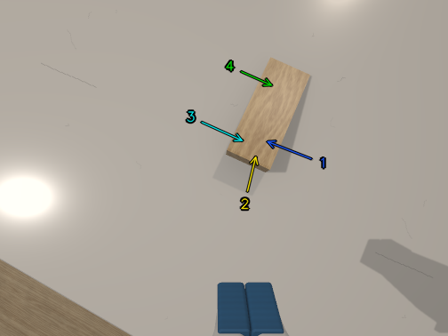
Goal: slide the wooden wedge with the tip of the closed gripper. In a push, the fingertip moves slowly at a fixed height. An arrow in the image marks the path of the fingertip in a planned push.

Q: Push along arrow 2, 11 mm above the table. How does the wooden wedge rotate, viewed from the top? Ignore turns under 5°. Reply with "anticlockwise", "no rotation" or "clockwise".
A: no rotation
